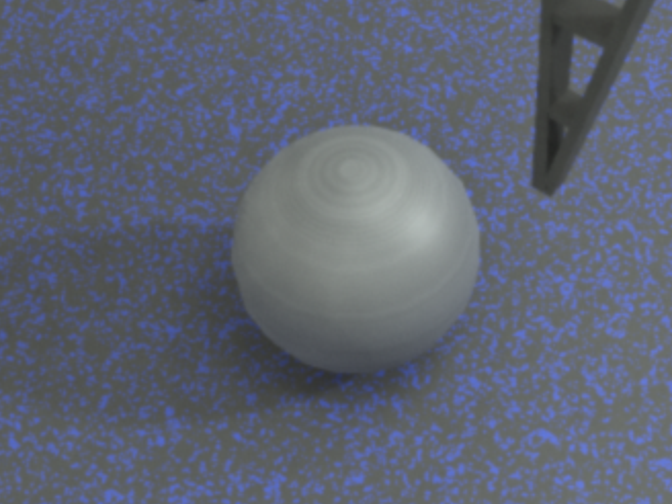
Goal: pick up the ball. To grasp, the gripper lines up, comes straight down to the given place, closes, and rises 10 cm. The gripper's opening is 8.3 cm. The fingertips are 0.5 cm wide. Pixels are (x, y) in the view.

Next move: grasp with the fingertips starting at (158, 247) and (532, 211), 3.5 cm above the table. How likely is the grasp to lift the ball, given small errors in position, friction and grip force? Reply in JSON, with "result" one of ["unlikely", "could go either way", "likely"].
{"result": "likely"}
